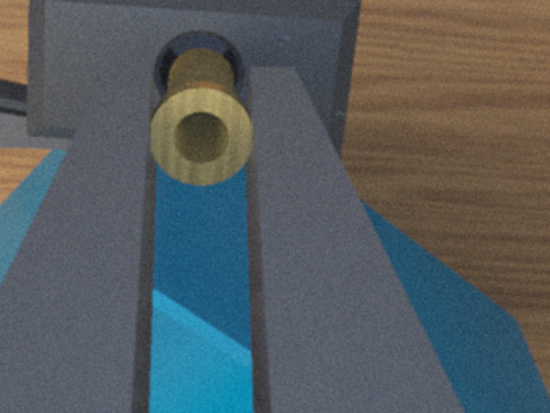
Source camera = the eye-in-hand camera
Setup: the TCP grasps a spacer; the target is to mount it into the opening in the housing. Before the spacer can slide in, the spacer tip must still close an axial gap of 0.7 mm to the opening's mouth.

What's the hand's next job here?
It's lined up and straight, so guide it straight in.
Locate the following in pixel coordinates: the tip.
(201, 78)
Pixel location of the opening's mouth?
(199, 74)
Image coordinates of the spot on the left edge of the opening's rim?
(159, 74)
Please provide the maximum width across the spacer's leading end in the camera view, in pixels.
63 px
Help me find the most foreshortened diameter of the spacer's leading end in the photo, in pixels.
60 px
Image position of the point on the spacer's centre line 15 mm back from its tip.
(201, 129)
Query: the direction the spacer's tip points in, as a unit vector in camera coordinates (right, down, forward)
[0.00, -0.30, 0.95]
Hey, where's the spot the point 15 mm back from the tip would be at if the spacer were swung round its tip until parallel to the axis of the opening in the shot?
(201, 128)
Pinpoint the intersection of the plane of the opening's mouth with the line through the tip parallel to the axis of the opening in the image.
(201, 76)
